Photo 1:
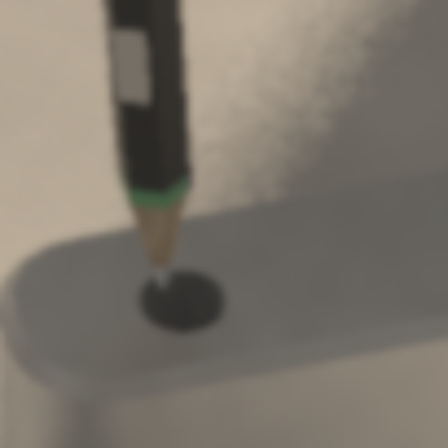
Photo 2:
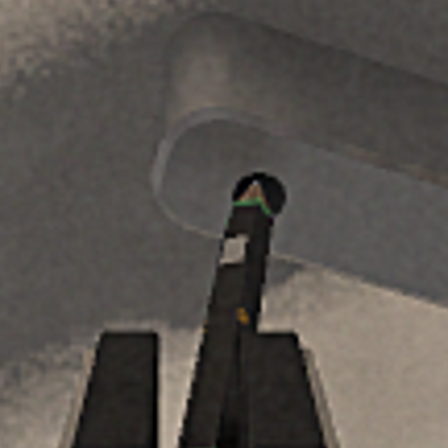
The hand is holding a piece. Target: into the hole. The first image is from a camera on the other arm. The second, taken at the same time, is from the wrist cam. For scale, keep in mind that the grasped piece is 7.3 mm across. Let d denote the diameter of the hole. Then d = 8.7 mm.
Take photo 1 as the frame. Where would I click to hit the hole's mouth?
(182, 300)

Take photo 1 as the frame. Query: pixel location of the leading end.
(163, 285)

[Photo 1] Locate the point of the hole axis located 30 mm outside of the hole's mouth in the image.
(198, 54)

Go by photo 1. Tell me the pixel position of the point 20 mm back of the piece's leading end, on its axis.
(151, 135)

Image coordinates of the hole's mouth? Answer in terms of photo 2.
(259, 197)

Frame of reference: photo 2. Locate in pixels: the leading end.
(256, 183)

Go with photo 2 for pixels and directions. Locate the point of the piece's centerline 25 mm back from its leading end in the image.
(244, 250)

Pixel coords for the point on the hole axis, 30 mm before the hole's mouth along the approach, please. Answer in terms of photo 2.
(267, 284)

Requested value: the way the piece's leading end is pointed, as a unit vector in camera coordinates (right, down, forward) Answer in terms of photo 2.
[0.11, -0.36, 0.93]

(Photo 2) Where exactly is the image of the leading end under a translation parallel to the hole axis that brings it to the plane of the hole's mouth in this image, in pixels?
(256, 182)

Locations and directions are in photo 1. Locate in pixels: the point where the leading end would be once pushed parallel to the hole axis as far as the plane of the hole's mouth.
(163, 286)

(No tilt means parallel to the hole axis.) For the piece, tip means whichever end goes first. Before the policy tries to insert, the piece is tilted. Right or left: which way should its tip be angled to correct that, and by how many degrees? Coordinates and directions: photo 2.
Left, 6 degrees

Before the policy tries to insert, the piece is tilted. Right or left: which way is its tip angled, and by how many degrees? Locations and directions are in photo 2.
Right, 6 degrees

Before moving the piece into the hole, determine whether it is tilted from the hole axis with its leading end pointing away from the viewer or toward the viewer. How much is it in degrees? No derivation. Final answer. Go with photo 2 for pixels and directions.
1° away

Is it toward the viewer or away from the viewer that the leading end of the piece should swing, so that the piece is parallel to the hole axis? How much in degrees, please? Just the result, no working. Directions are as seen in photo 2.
1° toward

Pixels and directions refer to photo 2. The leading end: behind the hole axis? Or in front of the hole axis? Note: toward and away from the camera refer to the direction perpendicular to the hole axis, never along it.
In front

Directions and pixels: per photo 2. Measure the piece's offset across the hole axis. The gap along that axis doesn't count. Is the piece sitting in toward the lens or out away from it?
in
